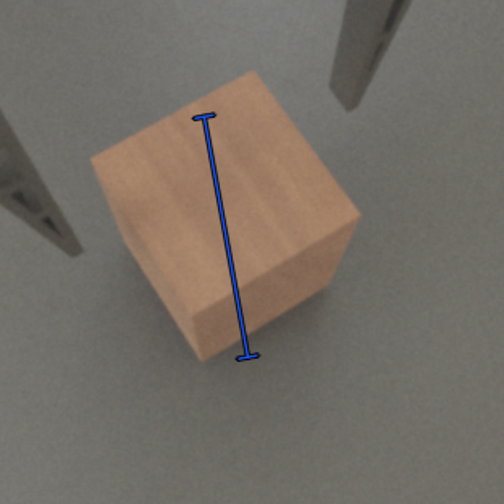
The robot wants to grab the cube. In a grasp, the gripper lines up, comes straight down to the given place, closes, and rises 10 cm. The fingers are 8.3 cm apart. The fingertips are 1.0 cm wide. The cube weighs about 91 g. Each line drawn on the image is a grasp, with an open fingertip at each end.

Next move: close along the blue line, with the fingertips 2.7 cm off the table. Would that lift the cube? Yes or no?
Yes
